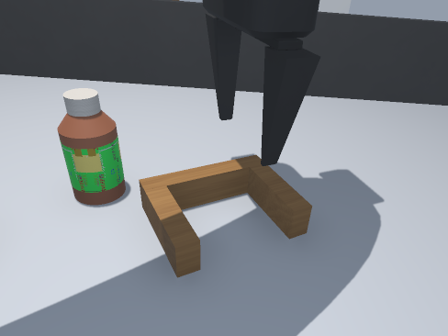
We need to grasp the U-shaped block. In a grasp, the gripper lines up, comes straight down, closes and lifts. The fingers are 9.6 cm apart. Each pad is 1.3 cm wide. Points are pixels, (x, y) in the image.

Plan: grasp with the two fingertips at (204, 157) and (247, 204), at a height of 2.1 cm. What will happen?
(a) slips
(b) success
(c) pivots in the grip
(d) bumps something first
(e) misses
b
